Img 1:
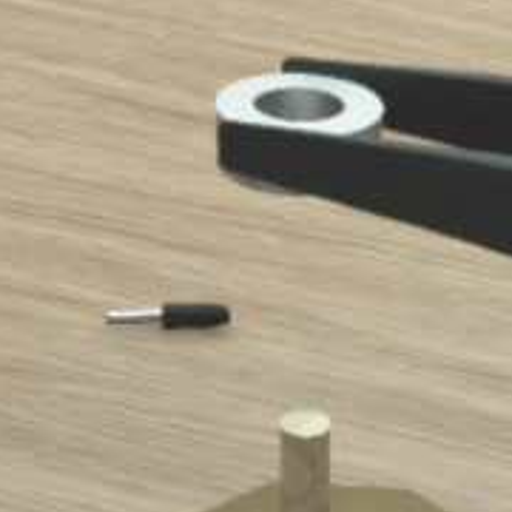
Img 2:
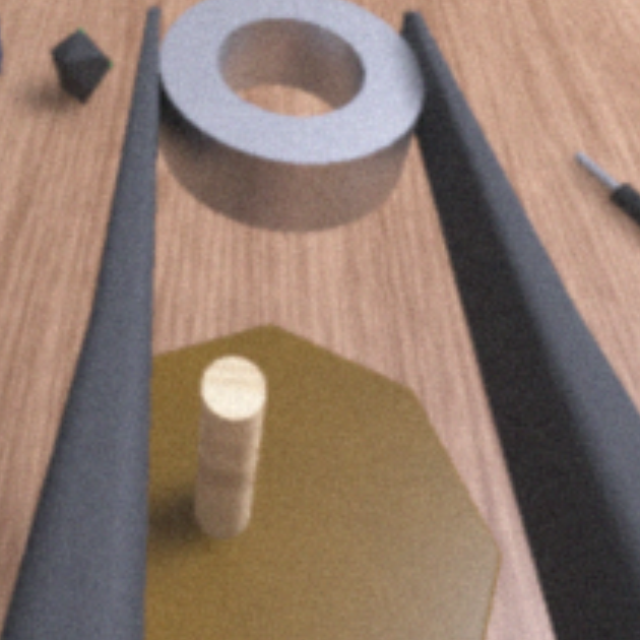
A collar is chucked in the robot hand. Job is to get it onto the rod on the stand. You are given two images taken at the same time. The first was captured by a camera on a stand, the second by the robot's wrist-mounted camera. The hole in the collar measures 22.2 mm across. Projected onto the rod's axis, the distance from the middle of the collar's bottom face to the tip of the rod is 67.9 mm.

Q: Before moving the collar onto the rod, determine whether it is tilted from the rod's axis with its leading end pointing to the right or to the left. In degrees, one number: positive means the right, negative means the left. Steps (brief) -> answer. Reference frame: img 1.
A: Leading end at x=298, y=163
10 mm back along its center line: x=299, y=123
If it were straight, that would be at x=298, y=123
The difference has a component of 0.4 px to the right
At about 4.24 px/mm, that's 0.4 / 4.24 = 0.1 mm
Its back end leans asin(0.1 / 10) = 1° that way, so its leading end points to the left
Answer: -1
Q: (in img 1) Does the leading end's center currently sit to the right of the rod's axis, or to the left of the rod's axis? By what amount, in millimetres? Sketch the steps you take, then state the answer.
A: Leading end at x=298, y=163, rod at x=305, y=423
Gap along the axis ≈ 67.9 mm
Pushed straight on, it lands at x=296, y=413
Its miss has a component of 8.9 px to the left
Scale that way ≈ 3.91 px/mm
Offset = 8.9 / 3.91 = 2.3 mm
Answer: Left, 2.3 mm
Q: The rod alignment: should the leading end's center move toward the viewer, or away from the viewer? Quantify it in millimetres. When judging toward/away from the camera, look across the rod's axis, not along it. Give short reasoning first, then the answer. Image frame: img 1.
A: Img 1: leading end at x=298, y=163, rod at x=305, y=423
Img 2: leading end at x=279, y=133, rod at x=233, y=387
Let g be the gap along the axis, d the offset away from img 1's camera, and s the offset to the right in img 1
s ≈ -2.3 mm
In img 1 it looks 61.3 mm out along the axis: 0.87 g + 0.5 d = 61.3
In img 2 it looks 3.4 mm across the axis (right is positive): 0.88 d + 0.48 s = 3.4
Solving: g = 67.5 mm, d = 5.1 mm
Answer: Toward, 5.1 mm
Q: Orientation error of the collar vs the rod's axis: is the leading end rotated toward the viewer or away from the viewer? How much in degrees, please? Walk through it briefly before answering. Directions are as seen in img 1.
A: If it were straight, the collar would be seen about 66° from end-on
It's seen about 68° from end-on
Its back end leans 68 - 66 = 2° away from the viewer, so its leading end points toward the viewer
Answer: Toward, 2°
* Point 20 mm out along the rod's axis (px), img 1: x=305, y=353
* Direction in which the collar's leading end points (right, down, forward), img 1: [-0.06, 0.79, 0.60]
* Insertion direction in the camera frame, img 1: [-0.06, 0.78, 0.63]
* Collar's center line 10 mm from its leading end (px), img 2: x=287, y=86
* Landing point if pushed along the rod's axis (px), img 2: x=252, y=368
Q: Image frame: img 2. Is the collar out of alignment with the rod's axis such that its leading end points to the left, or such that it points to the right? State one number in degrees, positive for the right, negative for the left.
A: -2
